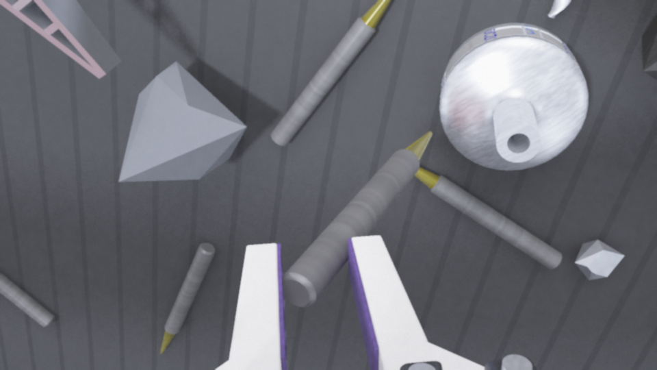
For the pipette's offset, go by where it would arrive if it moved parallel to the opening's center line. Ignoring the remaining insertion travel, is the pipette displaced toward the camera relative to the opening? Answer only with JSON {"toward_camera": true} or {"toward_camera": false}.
{"toward_camera": true}
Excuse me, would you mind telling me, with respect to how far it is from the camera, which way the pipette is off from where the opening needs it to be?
Too near the camera
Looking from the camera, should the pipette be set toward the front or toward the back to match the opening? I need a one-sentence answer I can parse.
It should be set toward the back.
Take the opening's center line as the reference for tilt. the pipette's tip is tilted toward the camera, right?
no
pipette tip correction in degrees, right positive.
-15
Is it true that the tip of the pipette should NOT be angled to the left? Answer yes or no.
no
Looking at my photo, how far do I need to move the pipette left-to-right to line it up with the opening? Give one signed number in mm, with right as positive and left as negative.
+28.1 mm
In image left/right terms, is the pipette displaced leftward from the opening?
Yes
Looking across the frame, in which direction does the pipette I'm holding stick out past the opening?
To the left.
